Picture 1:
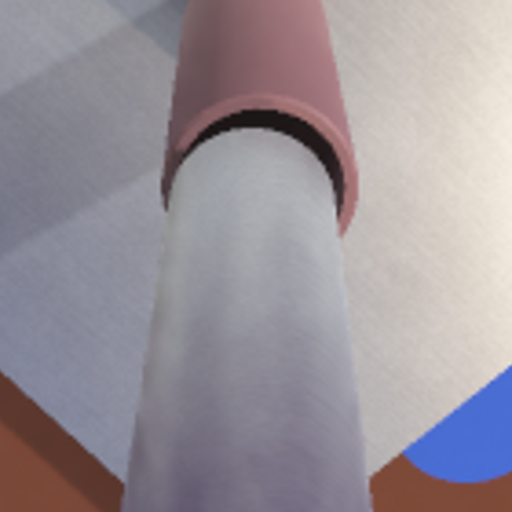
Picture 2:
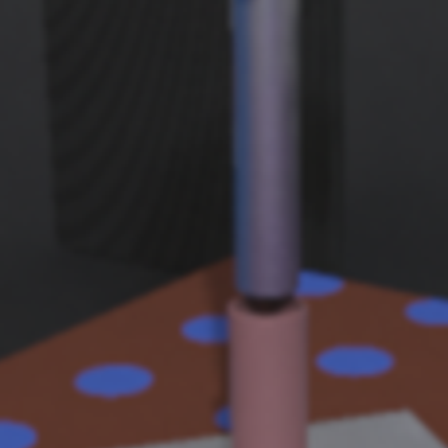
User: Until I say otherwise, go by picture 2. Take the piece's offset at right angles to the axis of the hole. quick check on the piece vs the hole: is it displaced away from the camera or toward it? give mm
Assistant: away from the camera, 1 mm
